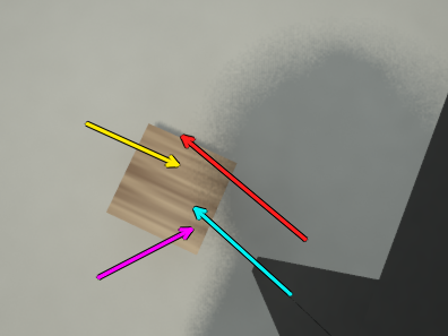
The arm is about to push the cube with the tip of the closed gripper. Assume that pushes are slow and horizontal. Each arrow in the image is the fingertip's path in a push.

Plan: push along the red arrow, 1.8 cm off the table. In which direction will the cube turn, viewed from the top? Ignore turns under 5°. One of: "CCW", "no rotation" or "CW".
CCW
